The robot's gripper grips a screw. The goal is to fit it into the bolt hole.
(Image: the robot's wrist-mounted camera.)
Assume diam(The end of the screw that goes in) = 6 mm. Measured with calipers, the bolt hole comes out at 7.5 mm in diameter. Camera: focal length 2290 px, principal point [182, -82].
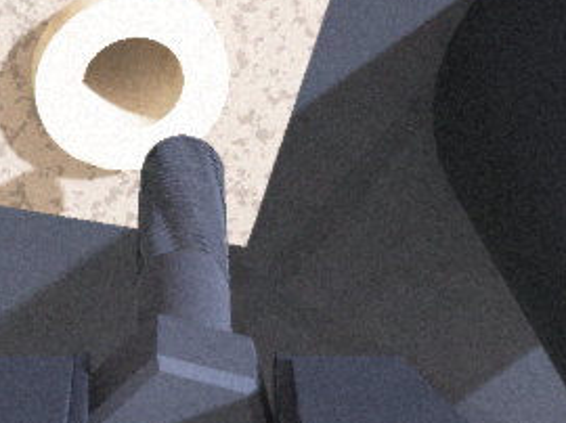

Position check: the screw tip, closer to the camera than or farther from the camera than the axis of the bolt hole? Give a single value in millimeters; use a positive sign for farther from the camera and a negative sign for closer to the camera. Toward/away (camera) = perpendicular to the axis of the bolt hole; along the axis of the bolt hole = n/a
5.0
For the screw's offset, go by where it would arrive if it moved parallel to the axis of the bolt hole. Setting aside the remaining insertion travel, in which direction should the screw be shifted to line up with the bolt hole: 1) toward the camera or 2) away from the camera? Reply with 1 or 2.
1
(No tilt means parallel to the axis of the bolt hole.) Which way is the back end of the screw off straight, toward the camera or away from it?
Toward the camera, by 11°.
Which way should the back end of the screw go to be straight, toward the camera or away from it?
Away from the camera, by 11°.
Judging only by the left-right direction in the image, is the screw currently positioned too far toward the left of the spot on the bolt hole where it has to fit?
No
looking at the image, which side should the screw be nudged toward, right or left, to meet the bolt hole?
left
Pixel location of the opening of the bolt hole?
[133, 83]
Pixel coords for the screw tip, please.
[182, 172]
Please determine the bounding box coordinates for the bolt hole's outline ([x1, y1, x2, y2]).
[81, 37, 184, 129]
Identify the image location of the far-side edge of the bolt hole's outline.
[148, 126]
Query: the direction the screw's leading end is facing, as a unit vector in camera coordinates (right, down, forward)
[0.00, -0.25, 0.97]
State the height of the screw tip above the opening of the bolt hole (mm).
5.5 mm
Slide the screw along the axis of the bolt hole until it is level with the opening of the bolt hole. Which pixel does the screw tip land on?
[169, 135]
